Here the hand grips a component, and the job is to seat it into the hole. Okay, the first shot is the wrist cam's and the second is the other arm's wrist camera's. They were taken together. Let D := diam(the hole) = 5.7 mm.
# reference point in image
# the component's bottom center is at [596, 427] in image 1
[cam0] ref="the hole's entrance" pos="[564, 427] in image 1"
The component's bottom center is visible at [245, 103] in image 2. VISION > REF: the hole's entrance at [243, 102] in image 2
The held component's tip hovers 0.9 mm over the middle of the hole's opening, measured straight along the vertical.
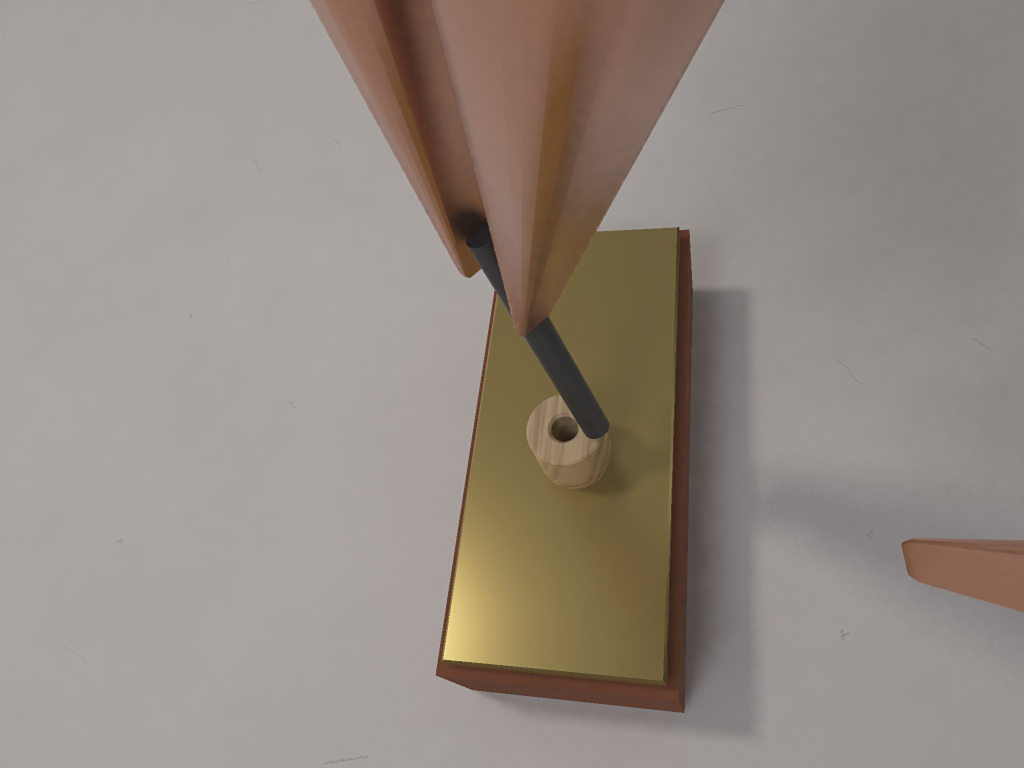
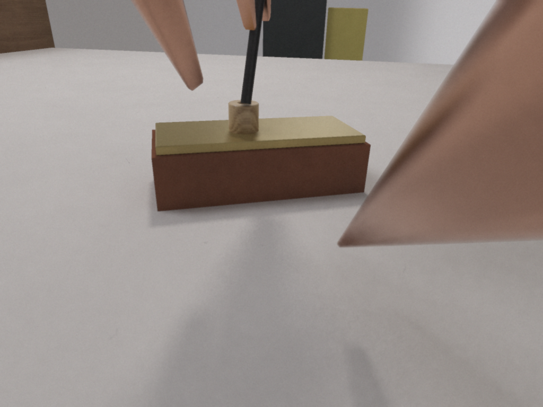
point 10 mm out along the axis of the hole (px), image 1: [555, 406]
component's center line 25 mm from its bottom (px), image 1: [549, 349]
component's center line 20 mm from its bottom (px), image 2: [251, 62]
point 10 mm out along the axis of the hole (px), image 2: [243, 82]
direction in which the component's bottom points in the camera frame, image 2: [-0.14, 0.97, 0.19]
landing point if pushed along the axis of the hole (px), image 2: [245, 105]
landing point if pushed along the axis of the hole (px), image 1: [597, 429]
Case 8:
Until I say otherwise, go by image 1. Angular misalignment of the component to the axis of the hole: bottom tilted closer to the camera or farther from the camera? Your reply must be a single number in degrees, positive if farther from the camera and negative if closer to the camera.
-15
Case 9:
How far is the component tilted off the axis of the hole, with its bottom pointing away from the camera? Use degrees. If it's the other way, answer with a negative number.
-15
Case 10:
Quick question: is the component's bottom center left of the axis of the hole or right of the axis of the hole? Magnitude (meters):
0.0061 m right
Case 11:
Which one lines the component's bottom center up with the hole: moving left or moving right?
left
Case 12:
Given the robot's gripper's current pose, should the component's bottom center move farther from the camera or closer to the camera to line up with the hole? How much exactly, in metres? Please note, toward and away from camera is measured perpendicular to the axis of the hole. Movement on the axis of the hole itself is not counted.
0.0030 m farther
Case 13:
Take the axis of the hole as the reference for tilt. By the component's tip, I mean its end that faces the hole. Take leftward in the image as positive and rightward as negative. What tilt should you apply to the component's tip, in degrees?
7°
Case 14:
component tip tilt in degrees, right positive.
7
